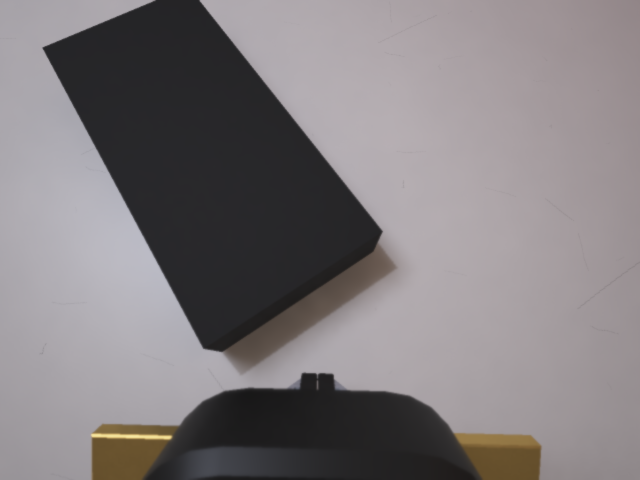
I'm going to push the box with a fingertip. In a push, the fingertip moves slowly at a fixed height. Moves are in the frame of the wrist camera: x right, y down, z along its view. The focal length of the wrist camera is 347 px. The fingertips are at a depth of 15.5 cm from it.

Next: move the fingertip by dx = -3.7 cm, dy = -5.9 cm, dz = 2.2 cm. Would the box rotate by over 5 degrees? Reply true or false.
false
